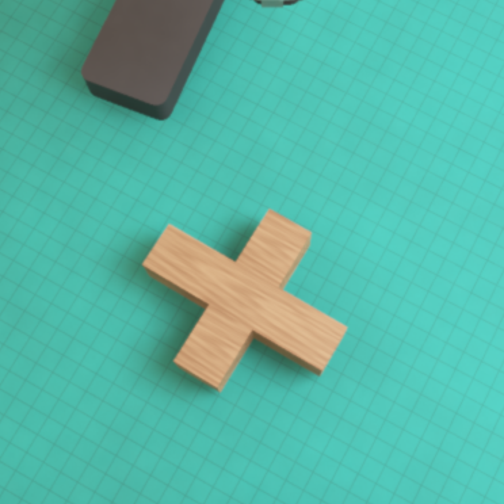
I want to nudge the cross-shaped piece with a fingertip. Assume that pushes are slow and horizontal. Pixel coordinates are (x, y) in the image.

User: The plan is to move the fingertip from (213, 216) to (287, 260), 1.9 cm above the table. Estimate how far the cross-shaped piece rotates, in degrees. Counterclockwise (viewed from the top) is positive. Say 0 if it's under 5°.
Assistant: -29
